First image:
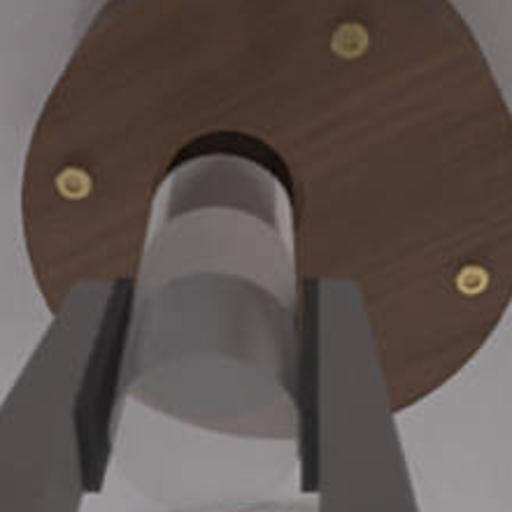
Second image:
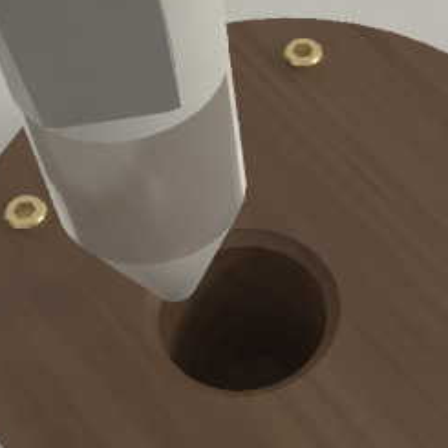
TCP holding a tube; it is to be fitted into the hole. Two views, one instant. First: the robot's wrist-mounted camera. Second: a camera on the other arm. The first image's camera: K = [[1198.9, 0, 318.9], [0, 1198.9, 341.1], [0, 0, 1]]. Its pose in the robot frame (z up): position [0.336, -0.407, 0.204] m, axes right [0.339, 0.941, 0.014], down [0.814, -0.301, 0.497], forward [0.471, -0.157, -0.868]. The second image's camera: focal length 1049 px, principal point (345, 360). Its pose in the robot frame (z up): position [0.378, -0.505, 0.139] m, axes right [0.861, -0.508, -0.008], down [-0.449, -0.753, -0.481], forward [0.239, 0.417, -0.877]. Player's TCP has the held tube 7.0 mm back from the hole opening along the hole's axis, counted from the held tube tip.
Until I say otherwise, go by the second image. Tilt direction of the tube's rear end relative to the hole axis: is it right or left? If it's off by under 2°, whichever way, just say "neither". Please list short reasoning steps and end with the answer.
Tip at (175, 284)
20 mm back along its center line: (145, 165)
If it were straight, that would be at (144, 170)
The difference has a component of 1.9 px right
At about 10.59 px/mm, that's 1.9 / 10.59 = 0.2 mm
Its rear end leans asin(0.2 / 20) = 1° that way, so its tip points left
So: neither
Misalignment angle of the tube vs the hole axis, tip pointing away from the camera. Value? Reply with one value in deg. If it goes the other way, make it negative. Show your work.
If it were straight, the tube would be seen about 34° from end-on
It's seen about 36° from end-on
Its rear end leans 36 - 34 = 2° away from the camera, so its tip points toward the camera
So: -2
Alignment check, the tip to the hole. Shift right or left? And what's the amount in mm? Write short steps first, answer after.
Tip at (175, 284), hole at (241, 308)
Gap along the axis ≈ 7.0 mm
Pushed straight in, it lands at (184, 316)
Its miss has a component of 57.4 px left
Scale that way ≈ 8.53 px/mm
Offset = 57.4 / 8.53 = 6.7 mm
So: Right, 6.7 mm
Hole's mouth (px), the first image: (228, 197)
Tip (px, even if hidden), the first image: (225, 172)
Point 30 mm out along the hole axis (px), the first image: (215, 286)
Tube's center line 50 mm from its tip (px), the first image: (212, 347)
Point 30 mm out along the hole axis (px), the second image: (211, 140)
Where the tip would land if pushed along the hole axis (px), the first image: (227, 155)
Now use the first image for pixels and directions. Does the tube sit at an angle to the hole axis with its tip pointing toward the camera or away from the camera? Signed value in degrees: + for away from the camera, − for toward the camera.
0
